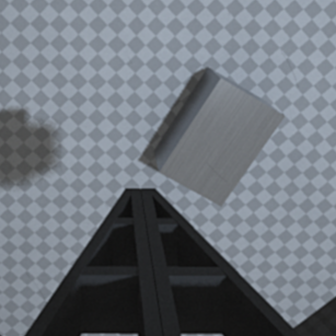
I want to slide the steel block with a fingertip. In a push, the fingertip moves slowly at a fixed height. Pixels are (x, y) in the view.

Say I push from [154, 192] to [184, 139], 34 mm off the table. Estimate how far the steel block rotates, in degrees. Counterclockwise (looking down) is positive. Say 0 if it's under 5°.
-26
